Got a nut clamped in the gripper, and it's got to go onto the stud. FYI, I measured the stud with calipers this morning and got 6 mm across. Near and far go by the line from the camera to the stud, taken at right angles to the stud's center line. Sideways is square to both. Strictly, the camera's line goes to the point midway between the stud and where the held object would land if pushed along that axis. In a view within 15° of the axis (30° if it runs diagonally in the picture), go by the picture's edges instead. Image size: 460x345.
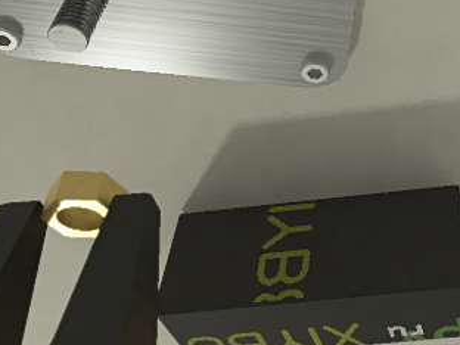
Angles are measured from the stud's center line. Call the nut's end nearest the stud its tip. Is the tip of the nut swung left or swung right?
It's swung left.

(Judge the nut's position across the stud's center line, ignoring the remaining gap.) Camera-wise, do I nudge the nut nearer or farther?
nearer

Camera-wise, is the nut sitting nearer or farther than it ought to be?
farther

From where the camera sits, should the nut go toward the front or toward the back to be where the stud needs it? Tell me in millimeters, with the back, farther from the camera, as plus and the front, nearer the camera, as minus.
-11.9 mm

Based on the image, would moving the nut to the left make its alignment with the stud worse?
No

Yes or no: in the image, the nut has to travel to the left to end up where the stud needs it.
Yes

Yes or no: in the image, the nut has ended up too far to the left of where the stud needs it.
No
